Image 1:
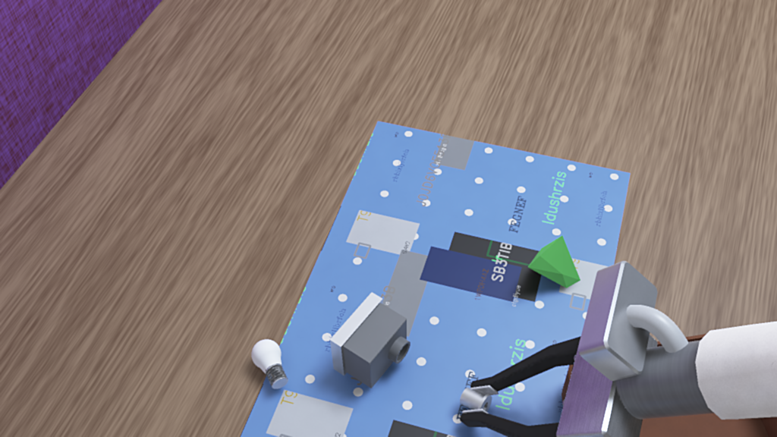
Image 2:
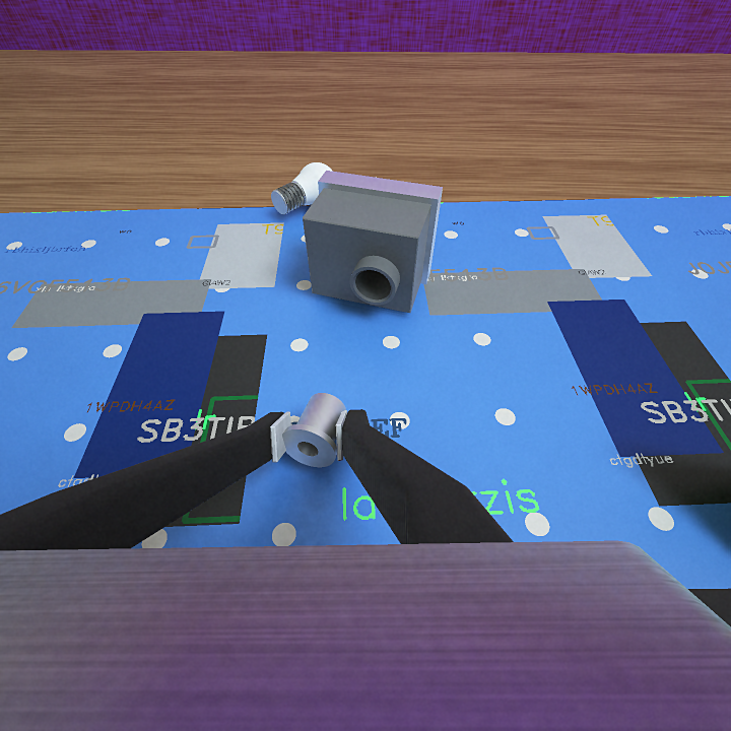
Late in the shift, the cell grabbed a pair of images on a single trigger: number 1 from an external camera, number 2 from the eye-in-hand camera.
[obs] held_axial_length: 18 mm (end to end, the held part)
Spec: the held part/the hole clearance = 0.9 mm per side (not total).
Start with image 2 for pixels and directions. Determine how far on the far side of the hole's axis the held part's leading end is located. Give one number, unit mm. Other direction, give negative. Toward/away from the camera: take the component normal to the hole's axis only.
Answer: 8

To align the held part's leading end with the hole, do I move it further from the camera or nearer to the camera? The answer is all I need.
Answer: nearer

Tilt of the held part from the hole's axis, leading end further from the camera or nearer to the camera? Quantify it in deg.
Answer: further, 9°

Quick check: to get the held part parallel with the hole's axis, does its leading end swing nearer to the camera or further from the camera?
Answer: nearer
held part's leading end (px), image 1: (464, 395)
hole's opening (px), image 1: (403, 352)
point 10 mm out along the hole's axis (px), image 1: (414, 359)
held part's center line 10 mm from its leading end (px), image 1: (475, 401)
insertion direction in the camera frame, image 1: [-0.81, -0.45, 0.38]
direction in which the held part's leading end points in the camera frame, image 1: [-0.81, -0.34, 0.49]
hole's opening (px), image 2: (372, 286)
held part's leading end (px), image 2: (327, 407)
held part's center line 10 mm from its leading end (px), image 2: (317, 428)
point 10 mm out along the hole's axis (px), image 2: (365, 302)
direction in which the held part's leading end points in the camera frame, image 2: [0.27, -0.64, 0.72]
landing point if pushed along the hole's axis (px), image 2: (372, 301)
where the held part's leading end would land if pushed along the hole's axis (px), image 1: (403, 357)
